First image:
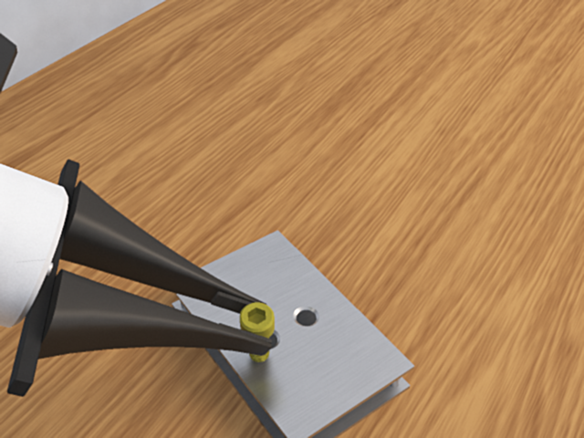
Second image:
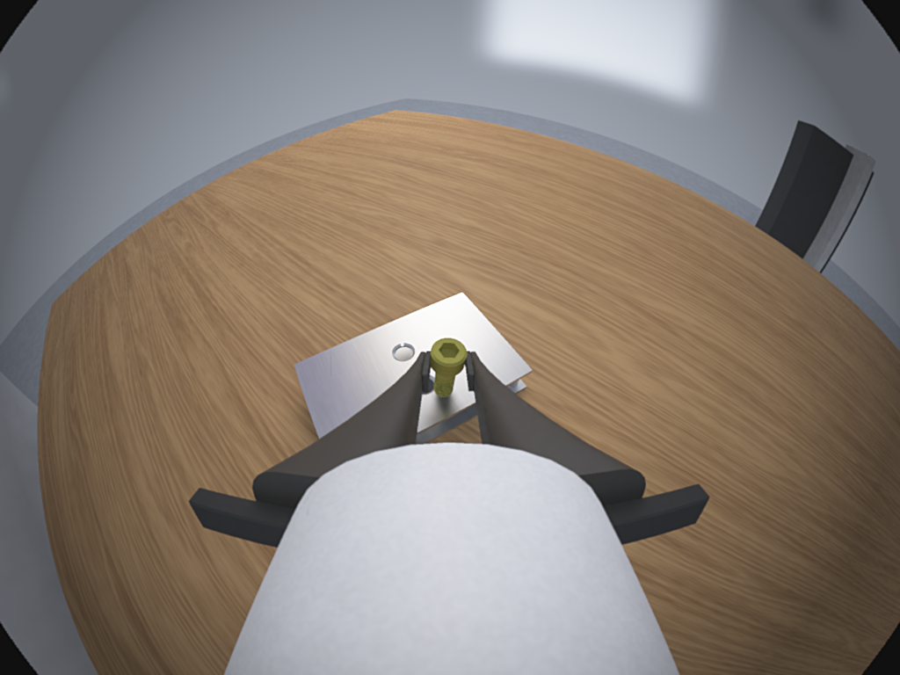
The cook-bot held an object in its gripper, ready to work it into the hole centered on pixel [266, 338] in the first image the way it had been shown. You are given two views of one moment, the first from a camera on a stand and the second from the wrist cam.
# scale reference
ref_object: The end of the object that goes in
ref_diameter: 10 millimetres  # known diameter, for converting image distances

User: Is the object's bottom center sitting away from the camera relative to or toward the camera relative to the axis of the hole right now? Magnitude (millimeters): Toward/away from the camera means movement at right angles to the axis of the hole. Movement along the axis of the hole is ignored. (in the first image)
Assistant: toward, 10.0 mm
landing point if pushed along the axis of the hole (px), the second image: [443, 391]
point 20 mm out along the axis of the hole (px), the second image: [421, 361]
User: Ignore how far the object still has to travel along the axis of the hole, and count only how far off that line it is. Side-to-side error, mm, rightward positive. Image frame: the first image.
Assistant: -3.8 mm
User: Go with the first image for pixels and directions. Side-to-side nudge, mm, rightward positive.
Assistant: 3.8 mm
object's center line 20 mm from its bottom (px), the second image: [446, 366]
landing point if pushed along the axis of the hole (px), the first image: [259, 356]
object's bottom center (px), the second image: [443, 388]
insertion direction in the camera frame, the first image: [-0.01, 0.73, 0.68]
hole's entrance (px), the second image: [424, 384]
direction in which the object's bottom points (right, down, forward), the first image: [0.00, 0.67, 0.75]
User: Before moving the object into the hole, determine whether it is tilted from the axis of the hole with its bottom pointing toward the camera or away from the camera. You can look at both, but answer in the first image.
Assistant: away
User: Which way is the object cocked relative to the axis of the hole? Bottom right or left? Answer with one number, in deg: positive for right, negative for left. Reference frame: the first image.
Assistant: +1
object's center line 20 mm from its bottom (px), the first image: [257, 330]
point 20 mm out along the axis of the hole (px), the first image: [266, 312]
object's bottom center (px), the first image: [259, 353]
